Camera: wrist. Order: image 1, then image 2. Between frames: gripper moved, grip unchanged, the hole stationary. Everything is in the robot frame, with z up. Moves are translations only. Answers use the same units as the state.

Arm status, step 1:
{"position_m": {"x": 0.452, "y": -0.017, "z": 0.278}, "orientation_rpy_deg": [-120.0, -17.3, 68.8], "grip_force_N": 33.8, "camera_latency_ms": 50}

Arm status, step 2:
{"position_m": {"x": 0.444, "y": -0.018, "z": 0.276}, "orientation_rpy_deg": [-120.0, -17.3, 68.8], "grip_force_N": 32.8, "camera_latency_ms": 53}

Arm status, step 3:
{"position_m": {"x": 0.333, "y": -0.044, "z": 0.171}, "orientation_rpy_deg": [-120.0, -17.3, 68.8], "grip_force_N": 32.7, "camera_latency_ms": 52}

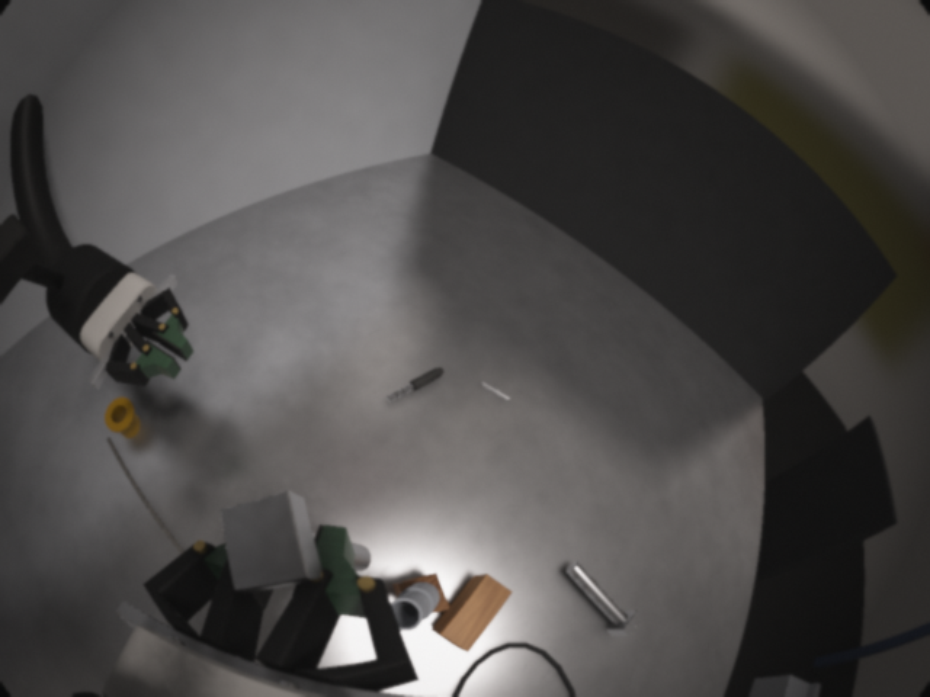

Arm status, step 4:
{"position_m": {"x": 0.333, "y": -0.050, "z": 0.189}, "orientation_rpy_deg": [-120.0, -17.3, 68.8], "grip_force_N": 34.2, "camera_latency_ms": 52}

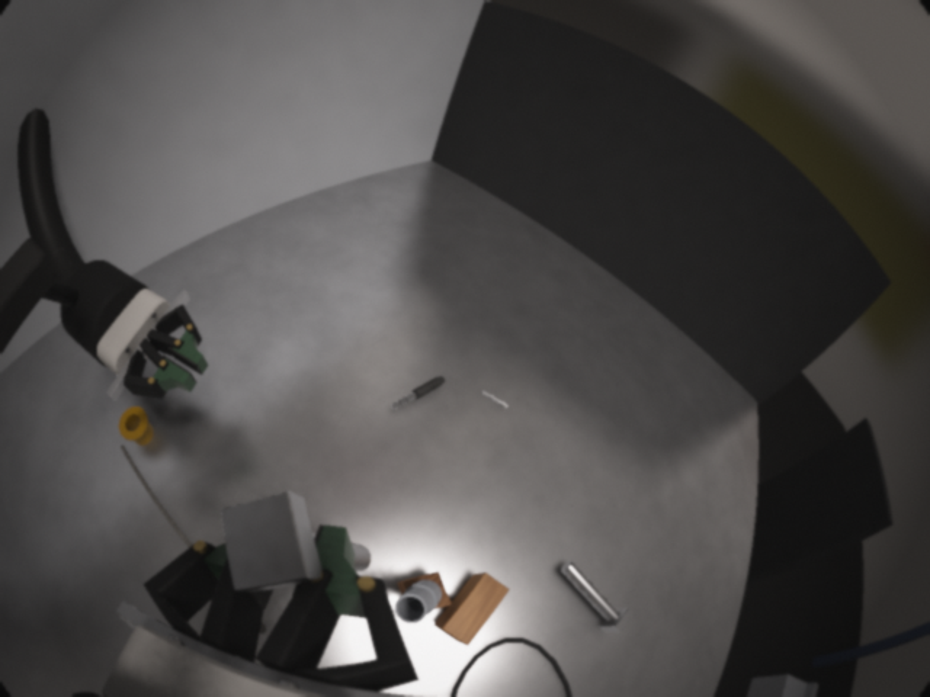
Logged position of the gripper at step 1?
{"x": 0.452, "y": -0.017, "z": 0.278}
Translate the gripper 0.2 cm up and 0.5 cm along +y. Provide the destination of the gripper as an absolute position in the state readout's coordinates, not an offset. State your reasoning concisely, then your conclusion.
Now at {"x": 0.333, "y": -0.050, "z": 0.189}
Move by {"x": 0.000, "y": 0.005, "z": 0.002}
x: 0.333 + 0.000 = 0.333
y: -0.050 + 0.005 = -0.045
z: 0.189 + 0.002 = 0.191
=> {"x": 0.333, "y": -0.045, "z": 0.191}
